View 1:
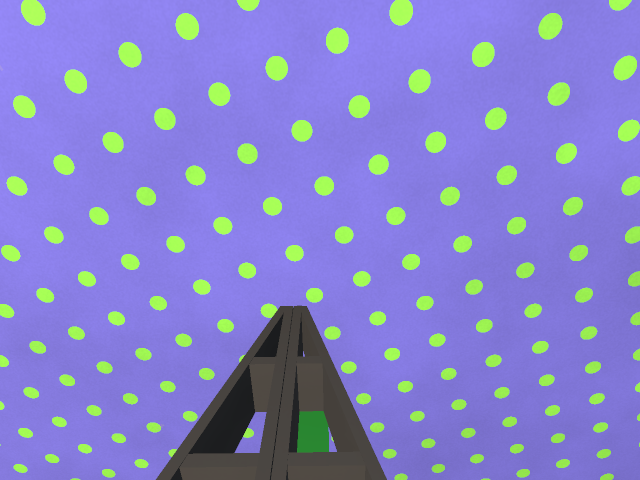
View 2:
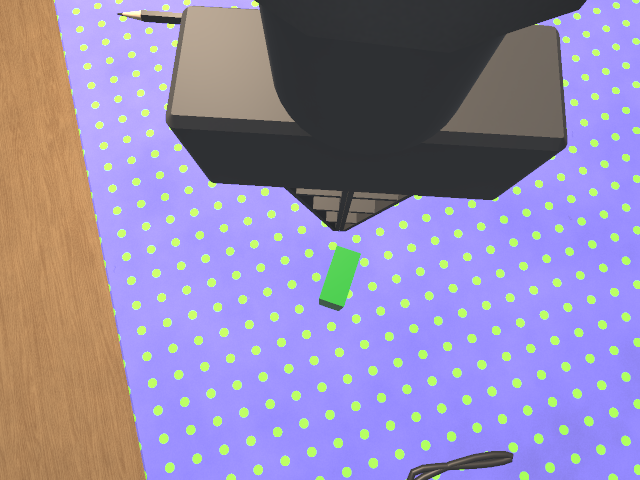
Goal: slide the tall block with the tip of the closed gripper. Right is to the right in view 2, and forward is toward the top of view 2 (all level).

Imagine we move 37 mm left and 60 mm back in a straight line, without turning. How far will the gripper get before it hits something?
About 22 mm
